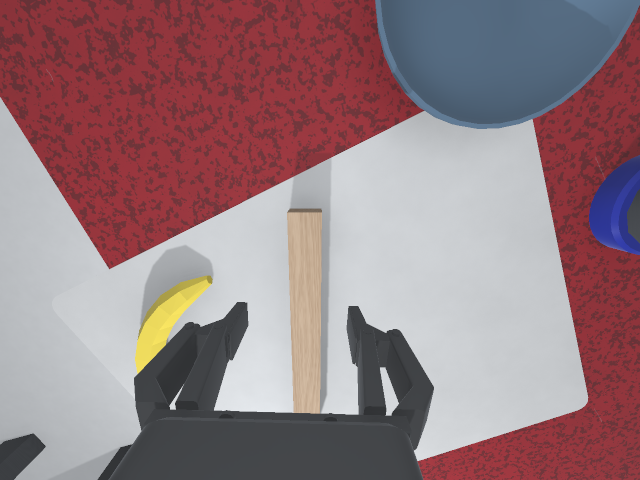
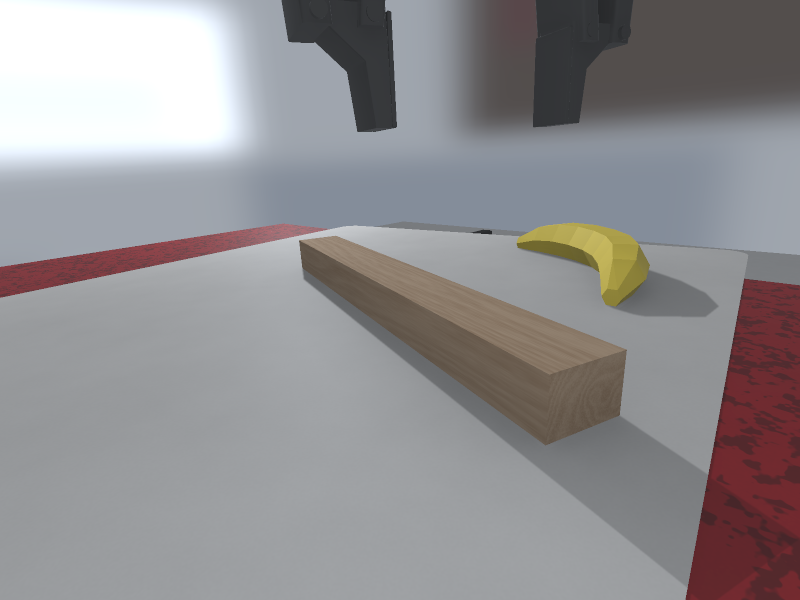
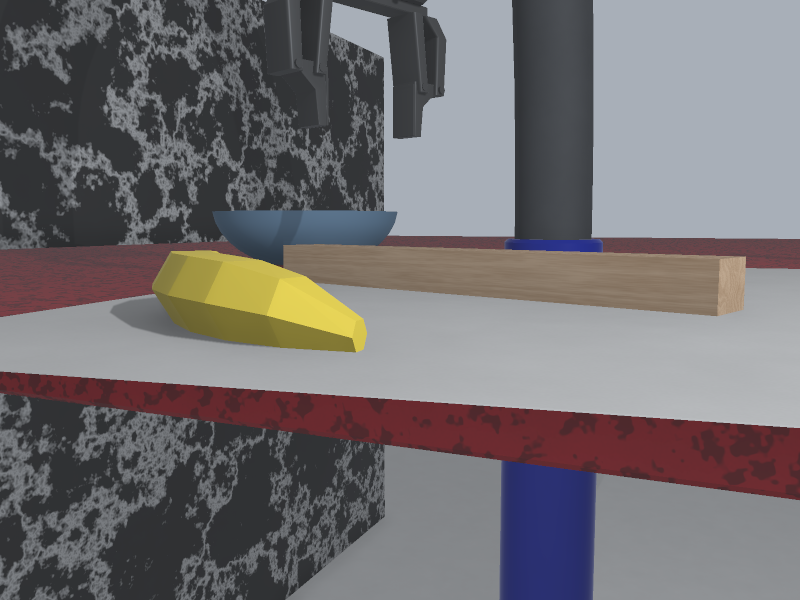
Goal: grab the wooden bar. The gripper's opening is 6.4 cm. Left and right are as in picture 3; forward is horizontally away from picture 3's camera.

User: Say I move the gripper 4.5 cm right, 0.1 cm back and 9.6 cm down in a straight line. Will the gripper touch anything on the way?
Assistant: Yes
